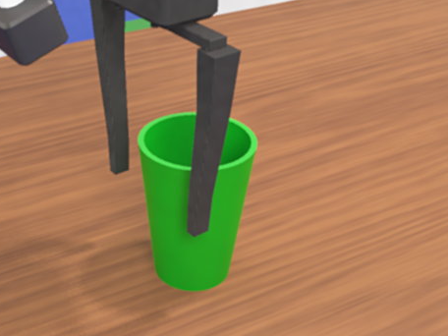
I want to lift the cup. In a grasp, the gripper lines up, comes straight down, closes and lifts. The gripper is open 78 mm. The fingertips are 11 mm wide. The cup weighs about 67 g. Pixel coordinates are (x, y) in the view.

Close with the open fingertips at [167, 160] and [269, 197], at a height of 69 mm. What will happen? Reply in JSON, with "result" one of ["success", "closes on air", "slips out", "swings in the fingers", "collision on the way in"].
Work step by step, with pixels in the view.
Way in: a finger hits the cup at [166, 118].
Answer: {"result": "collision on the way in"}
